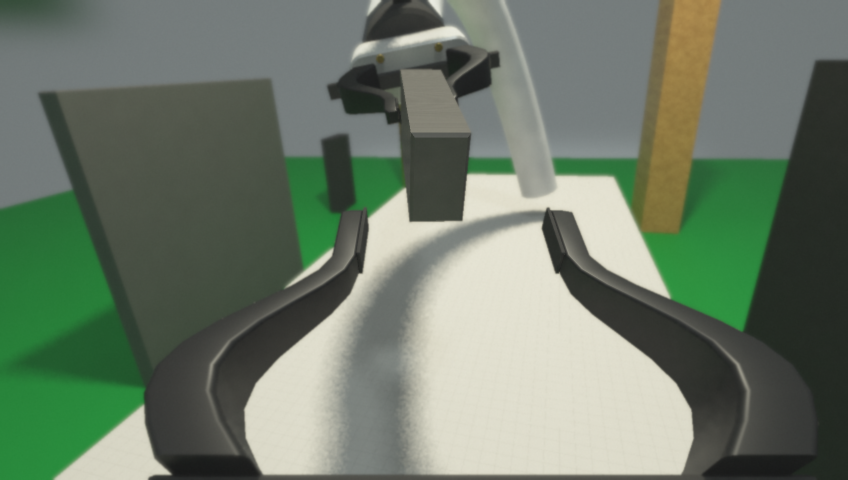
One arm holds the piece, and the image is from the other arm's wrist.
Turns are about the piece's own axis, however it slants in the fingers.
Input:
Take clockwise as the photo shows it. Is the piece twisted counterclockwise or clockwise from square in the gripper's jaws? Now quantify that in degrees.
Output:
Clockwise, 11.6 deg
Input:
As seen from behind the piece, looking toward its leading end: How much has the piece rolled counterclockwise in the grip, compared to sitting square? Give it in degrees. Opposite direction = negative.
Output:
+11.6
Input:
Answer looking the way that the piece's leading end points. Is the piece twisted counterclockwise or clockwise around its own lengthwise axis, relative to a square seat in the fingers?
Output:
Counterclockwise
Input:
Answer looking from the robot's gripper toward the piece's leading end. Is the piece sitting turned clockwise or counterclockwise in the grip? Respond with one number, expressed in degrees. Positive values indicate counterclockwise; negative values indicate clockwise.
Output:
+11.6
